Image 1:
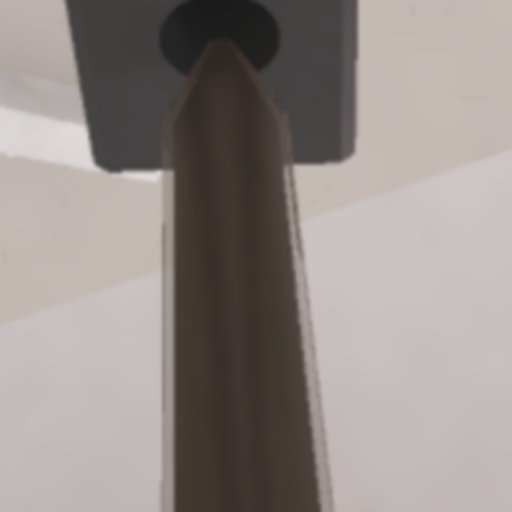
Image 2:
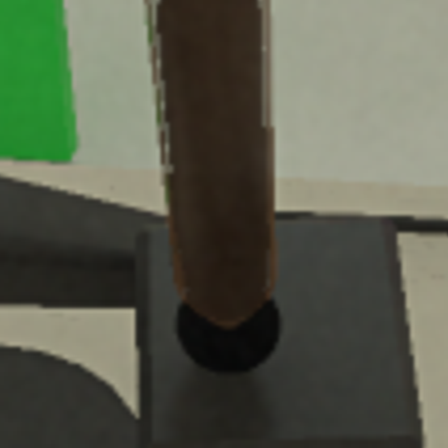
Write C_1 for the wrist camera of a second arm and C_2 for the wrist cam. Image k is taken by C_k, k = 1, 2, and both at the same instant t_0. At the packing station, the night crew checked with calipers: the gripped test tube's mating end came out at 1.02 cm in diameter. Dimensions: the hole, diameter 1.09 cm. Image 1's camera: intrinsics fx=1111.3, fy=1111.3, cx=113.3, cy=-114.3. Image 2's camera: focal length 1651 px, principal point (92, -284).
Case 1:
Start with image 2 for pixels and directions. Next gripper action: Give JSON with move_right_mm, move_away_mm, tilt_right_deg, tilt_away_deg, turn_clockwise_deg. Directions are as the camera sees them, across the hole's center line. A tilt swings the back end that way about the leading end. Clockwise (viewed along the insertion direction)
{"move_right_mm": 0.0, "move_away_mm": -0.1, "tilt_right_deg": 0, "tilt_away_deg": 0, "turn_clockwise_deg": 0}
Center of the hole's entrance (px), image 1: (219, 39)
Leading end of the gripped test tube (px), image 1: (221, 48)
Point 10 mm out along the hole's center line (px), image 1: (224, 122)
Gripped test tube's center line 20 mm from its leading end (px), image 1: (231, 235)
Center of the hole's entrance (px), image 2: (228, 323)
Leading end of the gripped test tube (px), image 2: (227, 316)
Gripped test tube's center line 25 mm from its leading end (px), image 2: (219, 185)
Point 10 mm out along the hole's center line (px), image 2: (225, 274)
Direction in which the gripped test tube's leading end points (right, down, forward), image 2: [0.09, 0.73, 0.68]
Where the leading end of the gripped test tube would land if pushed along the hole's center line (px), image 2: (227, 322)
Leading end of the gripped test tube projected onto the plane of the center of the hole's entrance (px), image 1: (220, 39)
